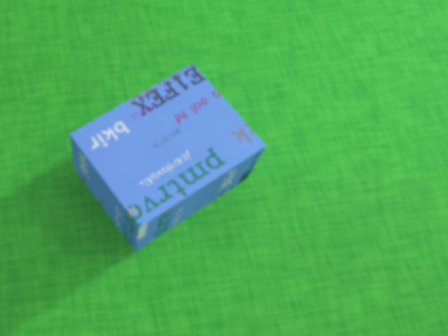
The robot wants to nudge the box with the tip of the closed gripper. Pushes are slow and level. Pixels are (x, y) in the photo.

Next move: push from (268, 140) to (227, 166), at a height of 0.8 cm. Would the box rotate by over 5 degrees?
Yes.
